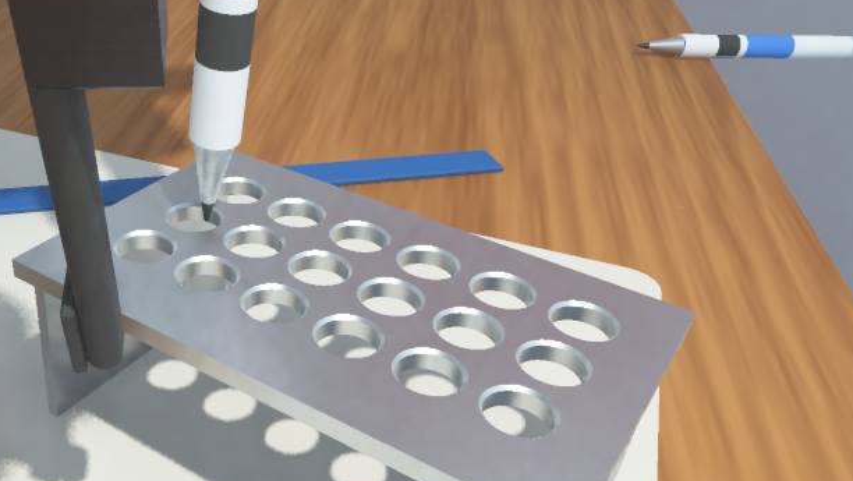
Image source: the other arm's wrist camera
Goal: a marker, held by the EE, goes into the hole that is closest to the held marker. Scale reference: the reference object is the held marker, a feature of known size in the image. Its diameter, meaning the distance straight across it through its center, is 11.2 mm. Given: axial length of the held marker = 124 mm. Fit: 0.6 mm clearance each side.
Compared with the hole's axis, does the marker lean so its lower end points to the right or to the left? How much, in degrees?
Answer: 4° left
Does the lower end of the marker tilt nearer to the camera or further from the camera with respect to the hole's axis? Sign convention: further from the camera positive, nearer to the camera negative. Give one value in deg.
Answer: 6
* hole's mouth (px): [194, 216]
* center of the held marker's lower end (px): [206, 219]
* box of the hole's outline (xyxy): [167, 203, 221, 230]
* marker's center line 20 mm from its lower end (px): [213, 144]
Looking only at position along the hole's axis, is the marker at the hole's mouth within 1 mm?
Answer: yes
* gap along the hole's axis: 0.2 mm
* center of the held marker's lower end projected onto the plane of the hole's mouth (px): [206, 220]
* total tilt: 7°
